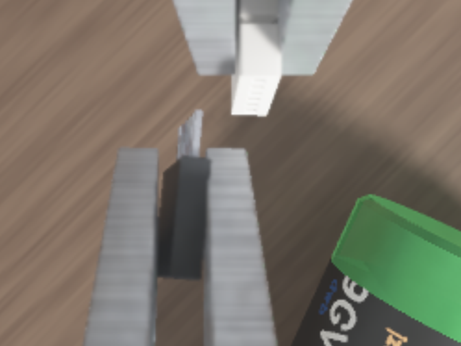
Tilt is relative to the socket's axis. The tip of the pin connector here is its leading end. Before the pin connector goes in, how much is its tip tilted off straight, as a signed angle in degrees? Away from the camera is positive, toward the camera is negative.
-4°
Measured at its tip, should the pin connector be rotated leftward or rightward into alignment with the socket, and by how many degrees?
Leftward, 5°
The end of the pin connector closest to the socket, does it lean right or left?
It leans right.
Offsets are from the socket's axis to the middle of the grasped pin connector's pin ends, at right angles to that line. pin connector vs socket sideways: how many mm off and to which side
10.1 mm, left
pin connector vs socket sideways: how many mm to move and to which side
10.1 mm, right
